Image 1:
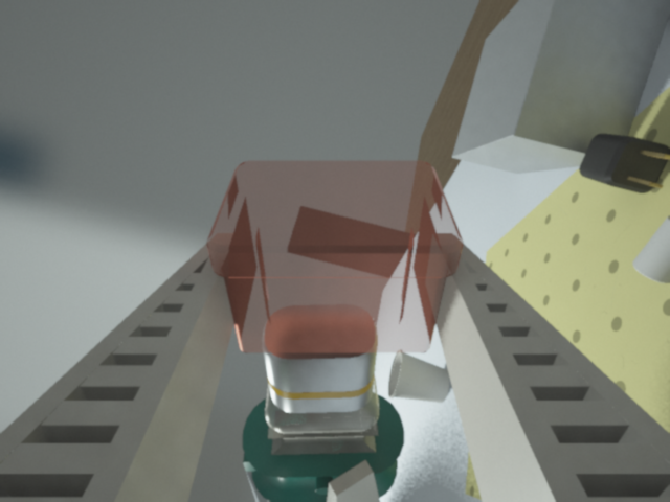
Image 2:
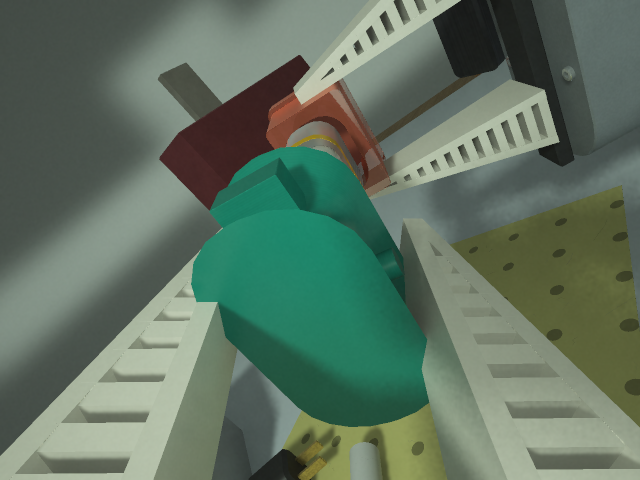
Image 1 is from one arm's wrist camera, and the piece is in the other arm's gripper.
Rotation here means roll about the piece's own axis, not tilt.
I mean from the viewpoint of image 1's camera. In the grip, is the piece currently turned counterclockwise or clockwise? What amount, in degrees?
Clockwise, 29°
